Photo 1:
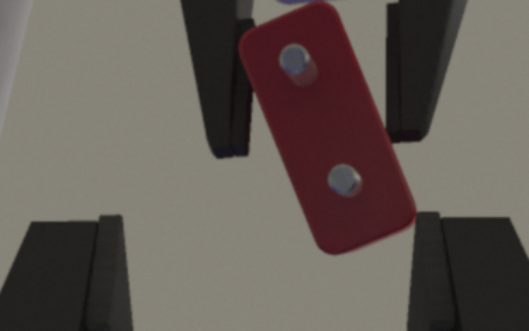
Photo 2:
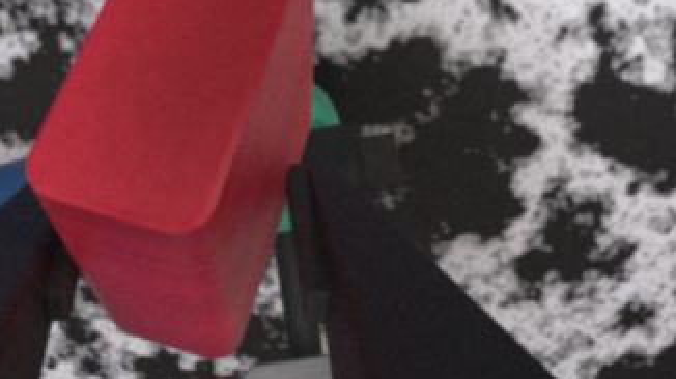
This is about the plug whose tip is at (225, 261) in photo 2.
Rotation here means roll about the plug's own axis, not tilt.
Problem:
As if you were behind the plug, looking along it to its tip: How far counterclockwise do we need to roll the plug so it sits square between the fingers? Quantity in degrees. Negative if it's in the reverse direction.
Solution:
18

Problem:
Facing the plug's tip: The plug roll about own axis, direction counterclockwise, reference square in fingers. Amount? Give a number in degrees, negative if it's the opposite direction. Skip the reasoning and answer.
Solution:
18
